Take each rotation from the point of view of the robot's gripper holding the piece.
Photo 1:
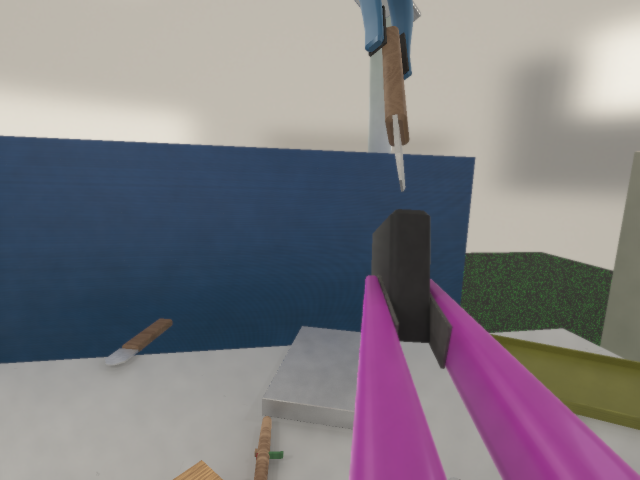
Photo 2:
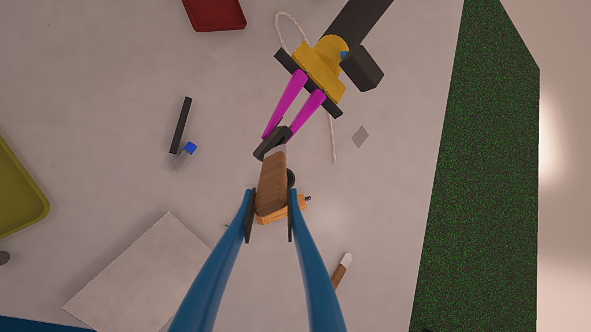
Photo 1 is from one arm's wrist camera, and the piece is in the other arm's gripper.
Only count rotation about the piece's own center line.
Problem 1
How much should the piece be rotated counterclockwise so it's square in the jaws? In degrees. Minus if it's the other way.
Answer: -28
